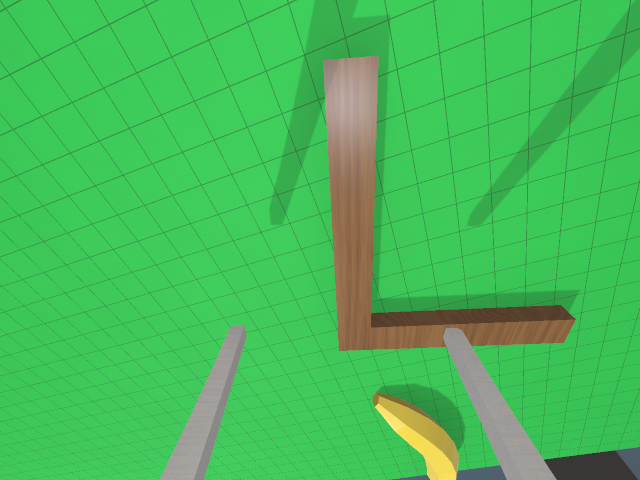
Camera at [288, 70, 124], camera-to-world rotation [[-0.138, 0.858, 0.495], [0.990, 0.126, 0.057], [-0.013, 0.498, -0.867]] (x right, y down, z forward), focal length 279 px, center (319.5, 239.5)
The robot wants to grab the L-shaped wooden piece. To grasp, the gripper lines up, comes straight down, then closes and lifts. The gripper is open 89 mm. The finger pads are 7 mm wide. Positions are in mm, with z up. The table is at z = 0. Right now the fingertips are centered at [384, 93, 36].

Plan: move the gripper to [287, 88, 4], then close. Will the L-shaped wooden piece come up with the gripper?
Yes

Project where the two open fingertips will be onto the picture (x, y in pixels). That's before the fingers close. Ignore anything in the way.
[252, 84] and [490, 84]

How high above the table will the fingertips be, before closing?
4 mm

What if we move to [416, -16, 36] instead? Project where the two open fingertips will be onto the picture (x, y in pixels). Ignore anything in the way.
[17, 352] and [200, 354]

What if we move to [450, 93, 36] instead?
[244, 412] and [402, 414]

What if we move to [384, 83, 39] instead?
[219, 333] and [423, 335]

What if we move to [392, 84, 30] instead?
[228, 330] and [413, 332]

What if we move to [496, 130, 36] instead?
[301, 456] and [437, 458]
